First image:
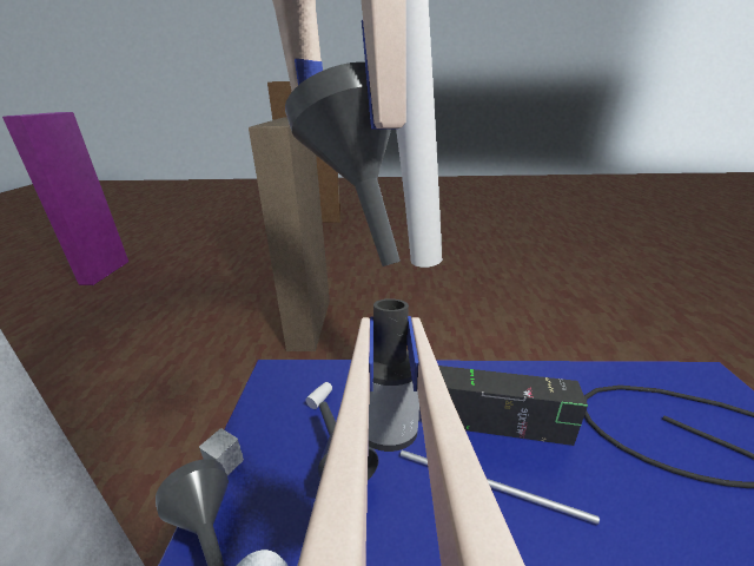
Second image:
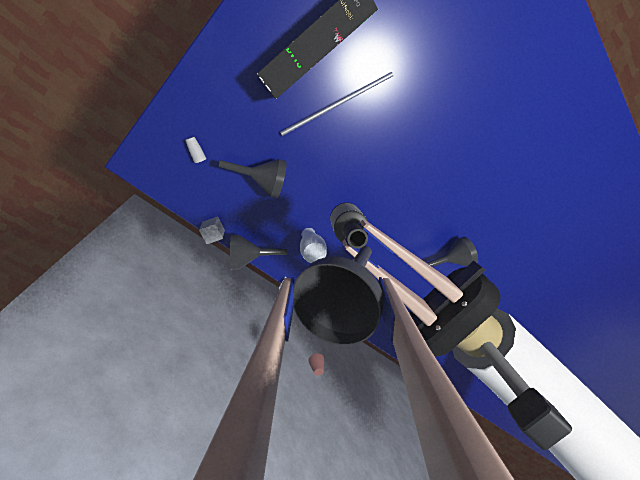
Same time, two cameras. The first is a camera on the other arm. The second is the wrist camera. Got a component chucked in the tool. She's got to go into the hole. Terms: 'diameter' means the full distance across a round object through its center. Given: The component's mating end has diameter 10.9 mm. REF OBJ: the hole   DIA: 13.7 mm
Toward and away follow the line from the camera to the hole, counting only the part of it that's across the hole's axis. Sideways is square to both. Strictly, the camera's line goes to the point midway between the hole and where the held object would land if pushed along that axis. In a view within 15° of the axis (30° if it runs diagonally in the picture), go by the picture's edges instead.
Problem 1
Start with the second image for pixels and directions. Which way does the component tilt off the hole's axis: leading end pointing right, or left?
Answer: right

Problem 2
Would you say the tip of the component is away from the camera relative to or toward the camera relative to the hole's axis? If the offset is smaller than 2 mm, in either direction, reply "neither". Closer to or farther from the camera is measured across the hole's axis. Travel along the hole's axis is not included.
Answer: away

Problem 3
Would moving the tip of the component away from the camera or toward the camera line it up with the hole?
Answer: toward
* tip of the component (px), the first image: [391, 264]
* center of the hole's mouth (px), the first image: [391, 304]
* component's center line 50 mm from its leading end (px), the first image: [359, 161]
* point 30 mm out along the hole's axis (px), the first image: [392, 245]
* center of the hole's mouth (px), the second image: [357, 238]
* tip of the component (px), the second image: [366, 251]
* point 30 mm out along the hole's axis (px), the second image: [364, 251]
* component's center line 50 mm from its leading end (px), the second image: [348, 281]
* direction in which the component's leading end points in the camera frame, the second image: [0.35, -0.35, 0.87]
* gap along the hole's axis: 22 mm
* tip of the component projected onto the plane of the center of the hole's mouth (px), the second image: [360, 242]
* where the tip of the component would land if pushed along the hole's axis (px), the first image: [390, 307]

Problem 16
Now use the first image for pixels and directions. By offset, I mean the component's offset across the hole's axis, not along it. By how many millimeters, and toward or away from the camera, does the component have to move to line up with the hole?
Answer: 4 mm away from the camera.

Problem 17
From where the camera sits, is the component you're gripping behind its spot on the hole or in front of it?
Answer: In front
